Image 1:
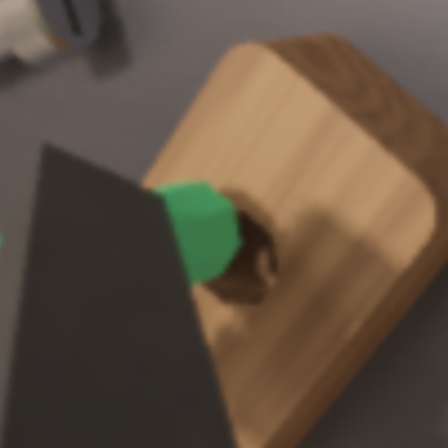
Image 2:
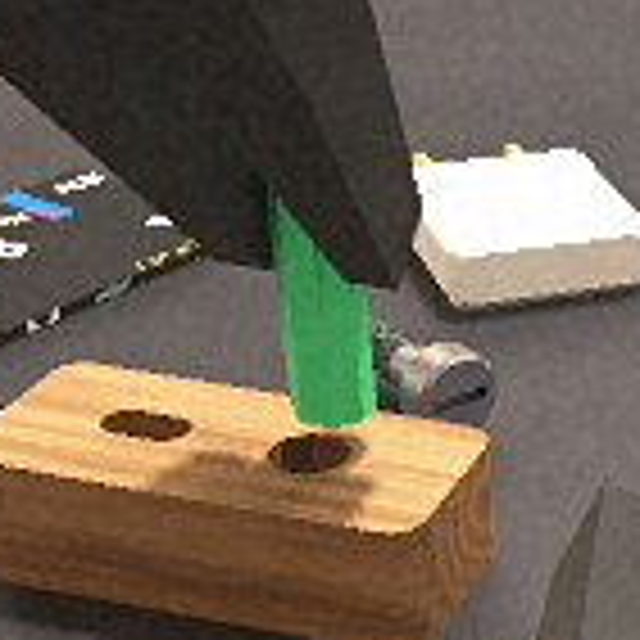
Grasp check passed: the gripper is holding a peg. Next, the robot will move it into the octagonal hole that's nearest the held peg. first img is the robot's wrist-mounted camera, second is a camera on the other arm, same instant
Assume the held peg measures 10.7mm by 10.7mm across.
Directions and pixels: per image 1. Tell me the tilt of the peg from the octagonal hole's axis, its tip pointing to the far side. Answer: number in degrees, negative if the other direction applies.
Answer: -1
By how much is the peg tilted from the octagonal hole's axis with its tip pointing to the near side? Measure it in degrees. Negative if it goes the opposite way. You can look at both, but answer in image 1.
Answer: 1
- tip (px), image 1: [196, 228]
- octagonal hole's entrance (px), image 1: [234, 258]
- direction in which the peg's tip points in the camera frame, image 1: [0.55, -0.22, 0.81]
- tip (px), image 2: [334, 409]
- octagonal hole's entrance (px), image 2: [309, 453]
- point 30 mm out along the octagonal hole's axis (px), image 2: [287, 255]
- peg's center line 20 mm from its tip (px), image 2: [320, 277]
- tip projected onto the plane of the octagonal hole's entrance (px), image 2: [338, 442]
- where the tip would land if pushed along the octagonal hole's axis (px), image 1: [220, 219]
